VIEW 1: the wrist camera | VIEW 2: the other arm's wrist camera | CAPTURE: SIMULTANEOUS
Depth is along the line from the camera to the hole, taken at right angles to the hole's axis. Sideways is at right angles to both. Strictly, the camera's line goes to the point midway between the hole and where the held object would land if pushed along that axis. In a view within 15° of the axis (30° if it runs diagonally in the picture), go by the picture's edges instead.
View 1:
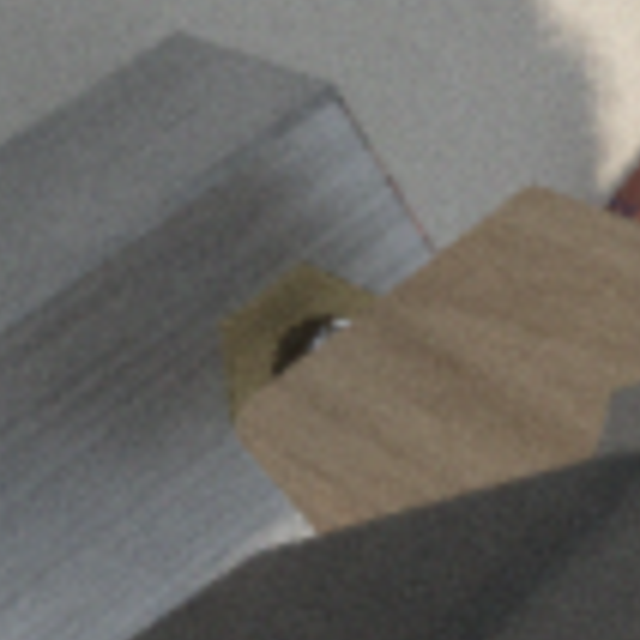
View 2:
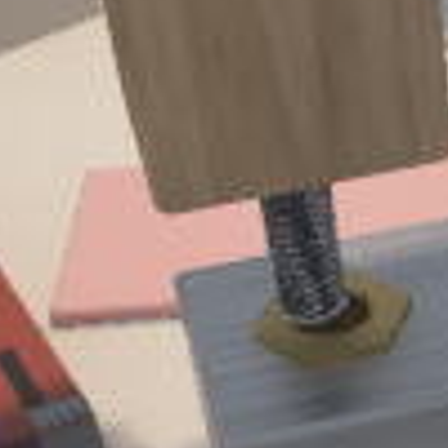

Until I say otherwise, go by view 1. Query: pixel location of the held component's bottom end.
[347, 360]

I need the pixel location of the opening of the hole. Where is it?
[322, 366]

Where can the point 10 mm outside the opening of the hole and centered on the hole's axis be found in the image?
[379, 399]

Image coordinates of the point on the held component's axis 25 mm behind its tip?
[503, 446]

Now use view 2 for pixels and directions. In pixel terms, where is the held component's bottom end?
[313, 305]

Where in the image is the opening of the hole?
[331, 311]

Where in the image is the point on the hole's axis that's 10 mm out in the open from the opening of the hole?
[319, 234]

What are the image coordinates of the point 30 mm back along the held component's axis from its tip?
[272, 56]

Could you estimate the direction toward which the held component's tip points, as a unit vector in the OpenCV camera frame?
[0.07, 0.75, 0.66]

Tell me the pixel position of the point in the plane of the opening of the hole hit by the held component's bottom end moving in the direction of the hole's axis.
[314, 312]

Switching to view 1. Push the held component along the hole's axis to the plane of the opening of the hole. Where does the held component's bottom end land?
[342, 357]

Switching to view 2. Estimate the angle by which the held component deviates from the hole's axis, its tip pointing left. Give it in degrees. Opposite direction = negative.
0

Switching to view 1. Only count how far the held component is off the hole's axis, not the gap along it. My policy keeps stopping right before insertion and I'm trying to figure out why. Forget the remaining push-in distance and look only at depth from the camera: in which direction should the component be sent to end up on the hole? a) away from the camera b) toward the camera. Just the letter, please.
b
